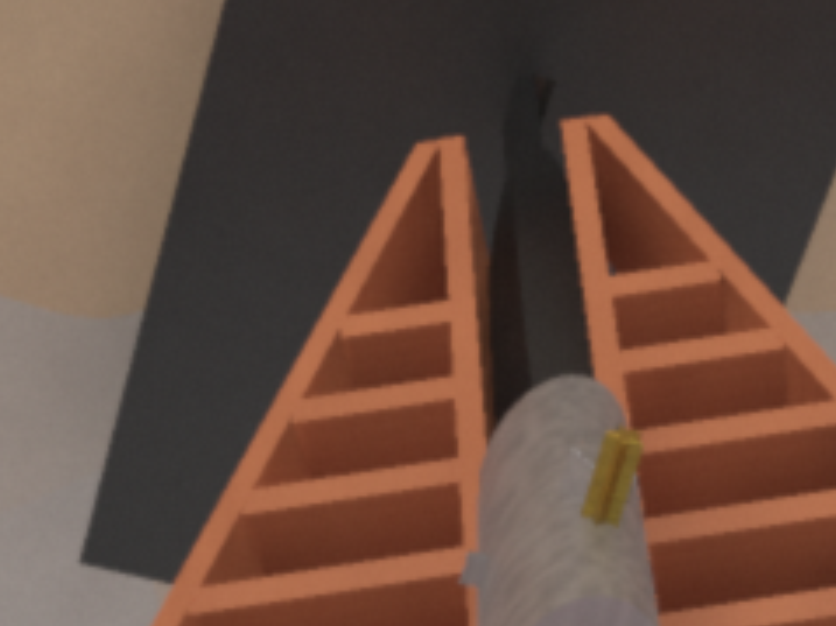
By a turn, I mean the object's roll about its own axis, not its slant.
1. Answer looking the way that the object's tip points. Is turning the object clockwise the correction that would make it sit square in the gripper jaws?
no
